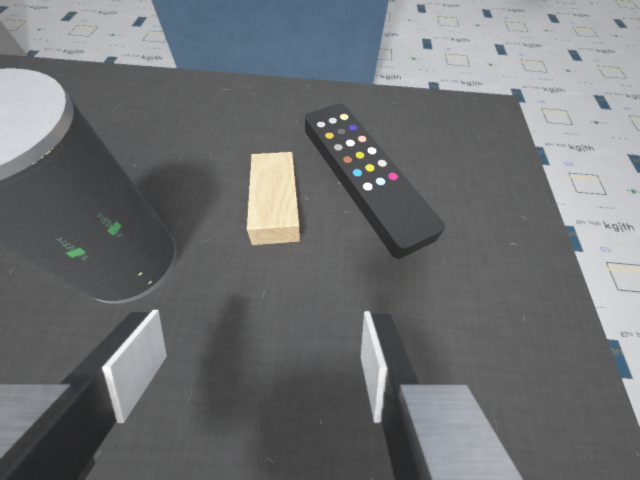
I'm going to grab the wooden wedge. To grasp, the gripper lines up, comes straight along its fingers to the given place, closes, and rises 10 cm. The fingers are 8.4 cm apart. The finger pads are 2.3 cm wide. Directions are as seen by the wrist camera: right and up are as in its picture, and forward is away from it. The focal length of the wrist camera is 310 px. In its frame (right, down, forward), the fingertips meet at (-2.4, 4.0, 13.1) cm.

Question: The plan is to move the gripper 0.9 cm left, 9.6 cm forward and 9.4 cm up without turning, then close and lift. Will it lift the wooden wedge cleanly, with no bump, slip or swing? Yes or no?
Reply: No
